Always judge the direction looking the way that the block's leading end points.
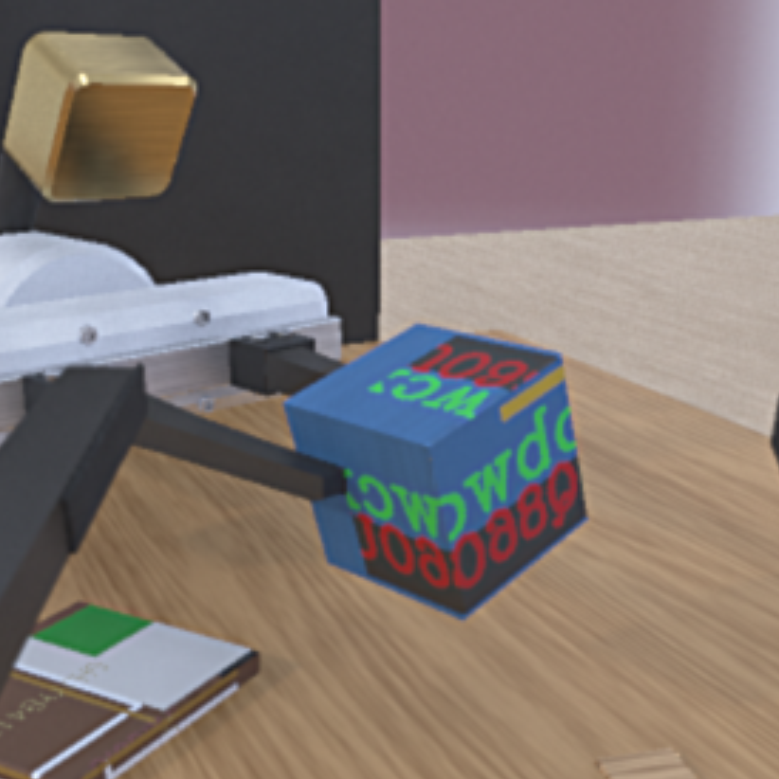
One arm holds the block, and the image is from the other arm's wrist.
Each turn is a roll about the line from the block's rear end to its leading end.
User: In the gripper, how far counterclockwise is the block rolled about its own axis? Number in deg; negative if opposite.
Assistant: -16
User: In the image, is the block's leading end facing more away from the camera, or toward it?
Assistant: Toward
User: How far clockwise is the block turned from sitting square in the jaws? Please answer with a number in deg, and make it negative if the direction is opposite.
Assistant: 16
